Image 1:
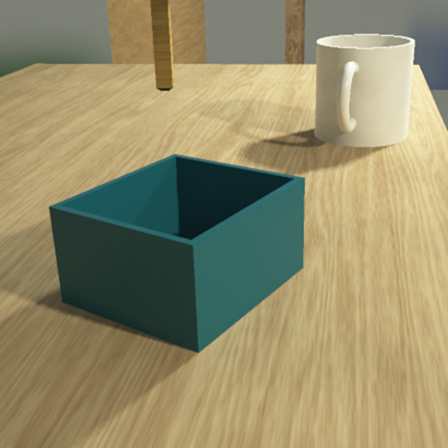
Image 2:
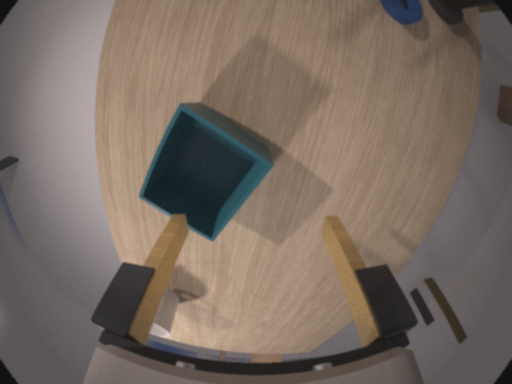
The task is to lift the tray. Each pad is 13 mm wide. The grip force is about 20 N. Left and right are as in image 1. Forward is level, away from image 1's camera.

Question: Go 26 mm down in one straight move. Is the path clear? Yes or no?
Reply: Yes
